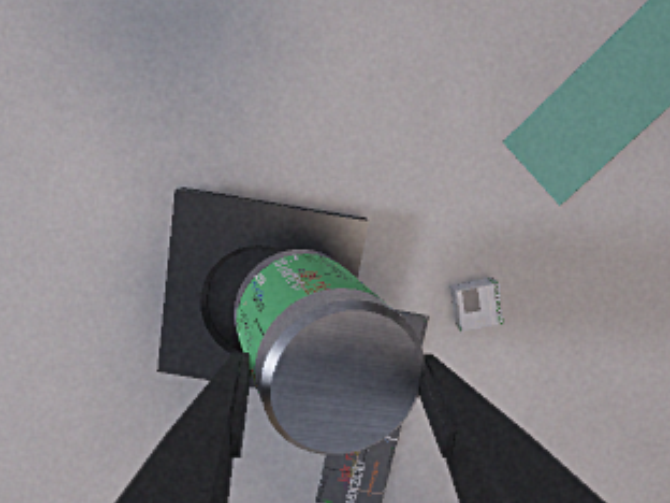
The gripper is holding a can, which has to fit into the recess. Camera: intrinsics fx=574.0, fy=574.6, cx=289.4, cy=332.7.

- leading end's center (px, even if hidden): [295, 309]
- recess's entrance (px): [260, 305]
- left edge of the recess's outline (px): [205, 305]
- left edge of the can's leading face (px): [239, 313]
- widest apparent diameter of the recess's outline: 111 px
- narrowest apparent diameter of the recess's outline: 106 px
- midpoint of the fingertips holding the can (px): [331, 364]
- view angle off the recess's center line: 15°
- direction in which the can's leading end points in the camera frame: [-0.21, -0.35, 0.91]
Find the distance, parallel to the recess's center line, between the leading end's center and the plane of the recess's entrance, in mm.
Unclear from this far: roughly 10 to 34 mm. A closer look would help.
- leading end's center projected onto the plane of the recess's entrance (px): [299, 290]
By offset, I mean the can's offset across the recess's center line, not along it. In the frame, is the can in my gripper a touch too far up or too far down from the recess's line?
up
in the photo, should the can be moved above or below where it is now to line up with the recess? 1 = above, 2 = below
2
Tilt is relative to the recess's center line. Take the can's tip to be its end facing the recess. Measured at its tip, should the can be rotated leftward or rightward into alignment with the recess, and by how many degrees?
Rightward, 15°
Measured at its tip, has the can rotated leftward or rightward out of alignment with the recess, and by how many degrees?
Leftward, 15°
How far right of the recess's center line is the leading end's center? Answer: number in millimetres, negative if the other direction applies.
15.7
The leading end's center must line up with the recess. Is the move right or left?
left
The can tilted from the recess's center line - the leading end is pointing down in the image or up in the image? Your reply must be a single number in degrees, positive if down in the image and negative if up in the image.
-4
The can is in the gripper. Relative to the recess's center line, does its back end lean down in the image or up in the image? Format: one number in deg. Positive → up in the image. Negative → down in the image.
-4
